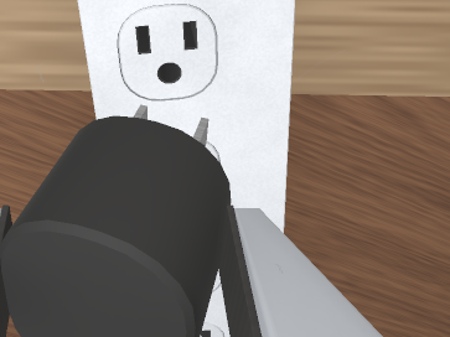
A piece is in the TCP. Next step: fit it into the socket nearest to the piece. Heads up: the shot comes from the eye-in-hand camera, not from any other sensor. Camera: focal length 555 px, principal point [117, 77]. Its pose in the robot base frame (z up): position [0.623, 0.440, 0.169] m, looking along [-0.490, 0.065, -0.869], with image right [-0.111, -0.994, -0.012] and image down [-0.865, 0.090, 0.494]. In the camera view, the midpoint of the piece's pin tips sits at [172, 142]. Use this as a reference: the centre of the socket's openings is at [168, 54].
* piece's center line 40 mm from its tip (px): [100, 299]
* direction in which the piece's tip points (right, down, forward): [0.35, -0.51, 0.79]
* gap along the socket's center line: 41.3 mm
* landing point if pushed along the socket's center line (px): [161, 52]

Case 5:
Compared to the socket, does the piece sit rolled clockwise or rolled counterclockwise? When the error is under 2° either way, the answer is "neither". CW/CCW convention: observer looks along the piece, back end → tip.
clockwise

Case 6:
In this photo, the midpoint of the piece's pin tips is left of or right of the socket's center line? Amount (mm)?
left, 1.7 mm

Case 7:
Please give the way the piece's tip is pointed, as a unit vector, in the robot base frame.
[0.02, -0.35, -0.94]

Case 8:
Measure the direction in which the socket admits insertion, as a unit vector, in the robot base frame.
[0.00, 0.00, -1.00]

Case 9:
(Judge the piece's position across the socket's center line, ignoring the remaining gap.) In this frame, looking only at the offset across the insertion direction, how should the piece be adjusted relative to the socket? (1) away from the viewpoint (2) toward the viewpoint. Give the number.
1

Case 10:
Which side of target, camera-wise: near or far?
Near.

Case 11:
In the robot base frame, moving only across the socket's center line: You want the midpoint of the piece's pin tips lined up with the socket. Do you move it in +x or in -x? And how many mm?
-x, 0.7 mm

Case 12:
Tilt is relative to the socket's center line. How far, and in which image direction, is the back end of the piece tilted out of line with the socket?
20.2° to the left

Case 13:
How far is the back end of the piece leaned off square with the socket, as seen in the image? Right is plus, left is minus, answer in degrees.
-20.2°
